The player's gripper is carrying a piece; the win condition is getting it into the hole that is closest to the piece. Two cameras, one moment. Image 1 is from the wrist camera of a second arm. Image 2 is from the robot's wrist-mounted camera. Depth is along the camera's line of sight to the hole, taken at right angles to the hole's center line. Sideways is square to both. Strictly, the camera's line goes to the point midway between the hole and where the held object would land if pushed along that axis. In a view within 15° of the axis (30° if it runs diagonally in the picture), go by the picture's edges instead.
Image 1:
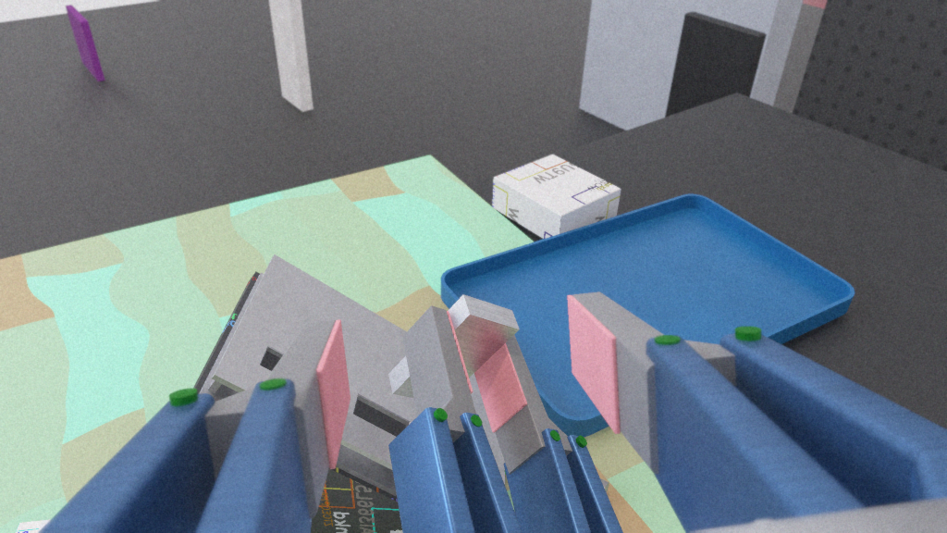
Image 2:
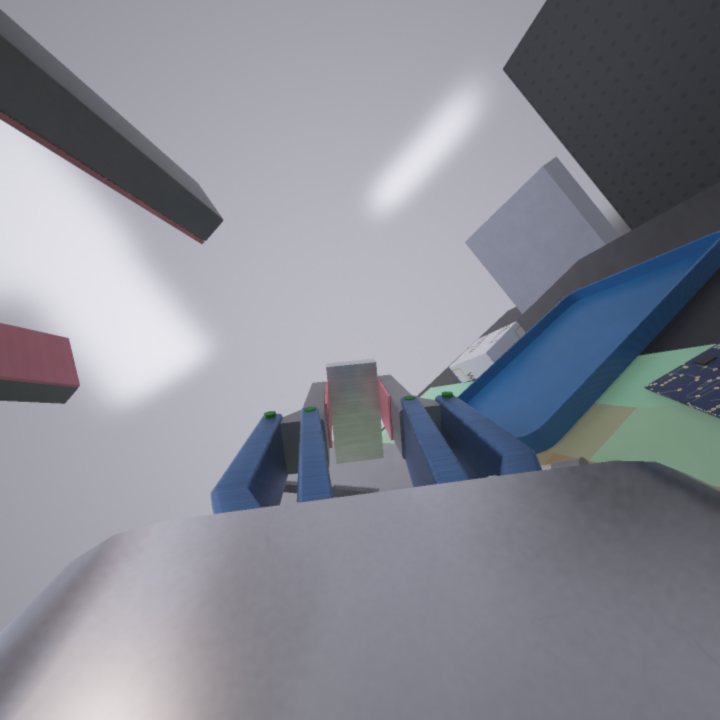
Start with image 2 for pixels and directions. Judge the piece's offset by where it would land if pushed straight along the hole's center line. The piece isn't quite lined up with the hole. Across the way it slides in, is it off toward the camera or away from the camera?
away
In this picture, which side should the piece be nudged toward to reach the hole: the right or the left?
It should be nudged toward the left.
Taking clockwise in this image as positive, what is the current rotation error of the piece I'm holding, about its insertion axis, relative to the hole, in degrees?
-21°
